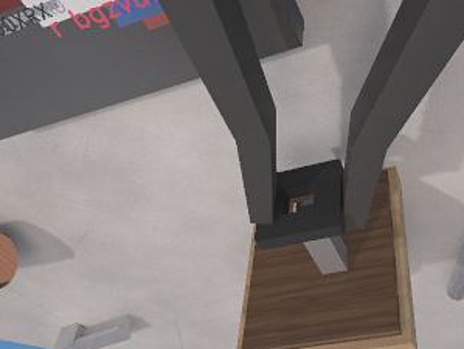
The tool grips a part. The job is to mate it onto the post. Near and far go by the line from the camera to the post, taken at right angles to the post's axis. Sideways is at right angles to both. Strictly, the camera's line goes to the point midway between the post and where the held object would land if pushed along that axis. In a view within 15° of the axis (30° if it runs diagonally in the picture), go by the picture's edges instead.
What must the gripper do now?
It's lined up and straight, so slide it straight on.
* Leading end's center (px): [303, 208]
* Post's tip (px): [304, 208]
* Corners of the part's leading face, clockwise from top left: [268, 185], [345, 168], [345, 235], [260, 251]
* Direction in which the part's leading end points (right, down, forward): [0.34, 0.66, 0.66]
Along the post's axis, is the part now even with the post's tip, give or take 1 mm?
Yes
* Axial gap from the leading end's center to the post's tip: 0.2 mm
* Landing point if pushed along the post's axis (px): [304, 208]
